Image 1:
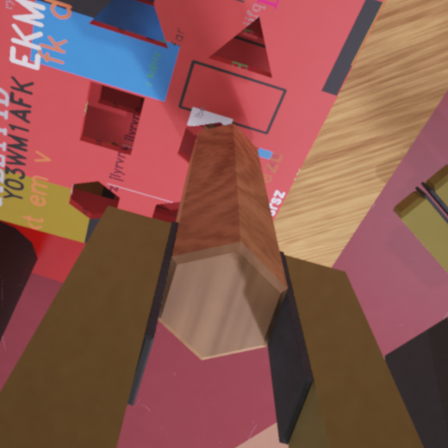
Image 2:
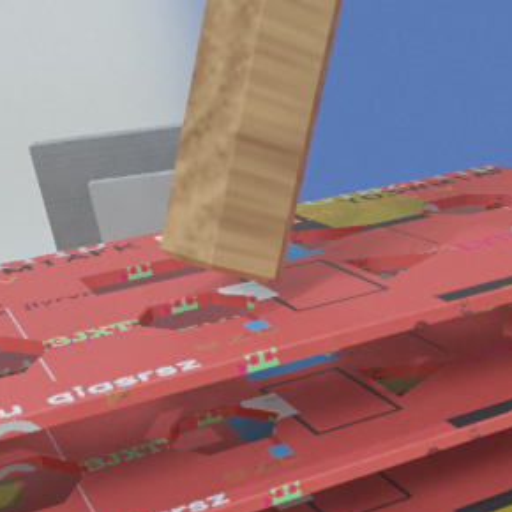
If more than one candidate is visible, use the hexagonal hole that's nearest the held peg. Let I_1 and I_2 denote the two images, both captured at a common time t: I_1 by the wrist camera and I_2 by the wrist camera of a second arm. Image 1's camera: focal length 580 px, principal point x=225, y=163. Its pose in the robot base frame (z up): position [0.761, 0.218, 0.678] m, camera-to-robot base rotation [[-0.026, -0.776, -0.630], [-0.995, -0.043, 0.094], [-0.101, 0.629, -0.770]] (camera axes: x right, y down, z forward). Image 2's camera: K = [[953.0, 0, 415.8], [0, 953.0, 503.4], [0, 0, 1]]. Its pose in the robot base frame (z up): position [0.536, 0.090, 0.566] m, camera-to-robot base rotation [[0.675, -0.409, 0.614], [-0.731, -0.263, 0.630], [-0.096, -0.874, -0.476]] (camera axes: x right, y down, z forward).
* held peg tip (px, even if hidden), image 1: x=223, y=155
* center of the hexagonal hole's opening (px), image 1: x=210, y=149
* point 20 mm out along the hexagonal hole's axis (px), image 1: x=203, y=186
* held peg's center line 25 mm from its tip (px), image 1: x=222, y=176
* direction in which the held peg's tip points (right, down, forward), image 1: [0.00, -0.27, 0.96]
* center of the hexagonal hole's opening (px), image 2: x=197, y=309
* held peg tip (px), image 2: x=221, y=268
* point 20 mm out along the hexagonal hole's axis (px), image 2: x=174, y=201
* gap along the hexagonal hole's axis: 7.4 mm
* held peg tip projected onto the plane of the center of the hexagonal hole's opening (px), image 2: x=229, y=307
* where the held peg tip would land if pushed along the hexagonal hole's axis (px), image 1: x=225, y=142
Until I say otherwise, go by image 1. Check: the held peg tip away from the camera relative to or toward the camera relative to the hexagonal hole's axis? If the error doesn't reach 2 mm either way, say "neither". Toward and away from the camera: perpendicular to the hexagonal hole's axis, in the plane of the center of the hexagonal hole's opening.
toward
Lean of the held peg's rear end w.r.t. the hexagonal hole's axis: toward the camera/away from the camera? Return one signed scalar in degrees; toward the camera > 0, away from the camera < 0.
24
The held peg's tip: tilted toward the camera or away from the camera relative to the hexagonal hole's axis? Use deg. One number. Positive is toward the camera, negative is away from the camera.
-24
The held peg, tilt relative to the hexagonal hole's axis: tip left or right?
left
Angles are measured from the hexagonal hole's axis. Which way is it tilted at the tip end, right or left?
left
